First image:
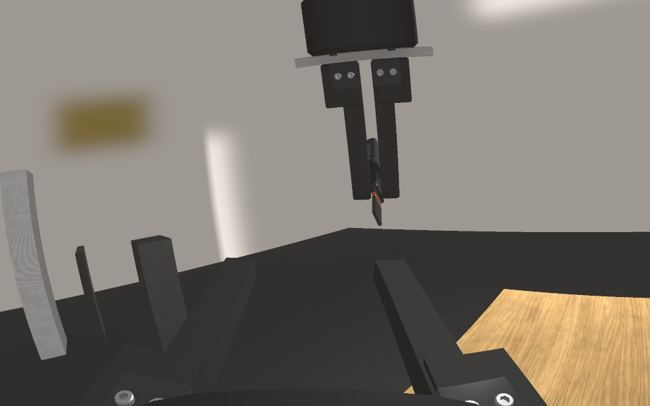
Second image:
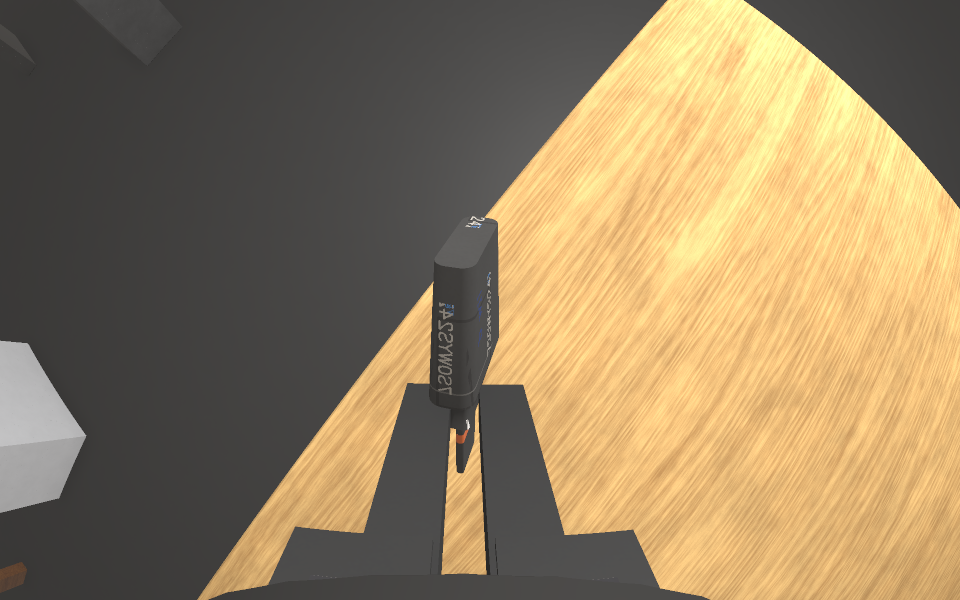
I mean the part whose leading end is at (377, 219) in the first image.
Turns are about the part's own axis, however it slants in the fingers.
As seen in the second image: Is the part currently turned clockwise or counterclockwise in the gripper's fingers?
clockwise

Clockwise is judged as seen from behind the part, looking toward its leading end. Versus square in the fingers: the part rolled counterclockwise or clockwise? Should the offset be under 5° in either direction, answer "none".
clockwise
